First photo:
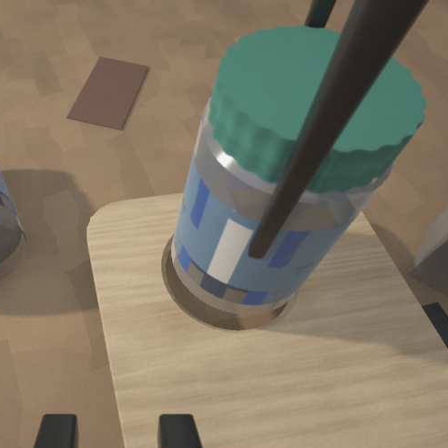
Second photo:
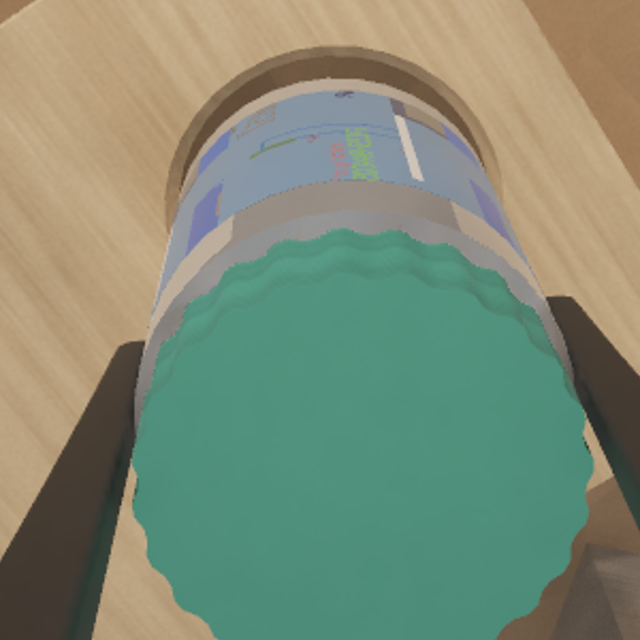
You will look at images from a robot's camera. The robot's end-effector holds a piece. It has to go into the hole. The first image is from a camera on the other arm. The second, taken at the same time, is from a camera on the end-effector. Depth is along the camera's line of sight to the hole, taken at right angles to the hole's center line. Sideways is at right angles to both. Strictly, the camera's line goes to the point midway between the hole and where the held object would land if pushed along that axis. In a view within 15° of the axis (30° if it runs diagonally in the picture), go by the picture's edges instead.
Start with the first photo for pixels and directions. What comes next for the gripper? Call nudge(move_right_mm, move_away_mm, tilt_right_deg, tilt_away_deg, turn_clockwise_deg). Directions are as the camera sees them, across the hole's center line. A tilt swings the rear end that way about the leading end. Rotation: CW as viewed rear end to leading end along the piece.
nudge(0.0, 0.1, 0, 0, 0)
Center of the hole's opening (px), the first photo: (229, 269)
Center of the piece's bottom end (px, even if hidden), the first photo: (235, 258)
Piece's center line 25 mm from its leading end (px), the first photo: (255, 215)
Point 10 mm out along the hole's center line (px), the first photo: (236, 255)
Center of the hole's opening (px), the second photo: (335, 212)
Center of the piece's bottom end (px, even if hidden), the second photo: (336, 230)
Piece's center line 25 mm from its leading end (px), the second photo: (343, 296)
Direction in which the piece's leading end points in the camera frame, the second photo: [-0.04, -0.32, 0.95]
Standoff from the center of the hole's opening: 7.9 mm
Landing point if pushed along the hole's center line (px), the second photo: (334, 212)
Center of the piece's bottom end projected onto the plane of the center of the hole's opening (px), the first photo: (229, 270)
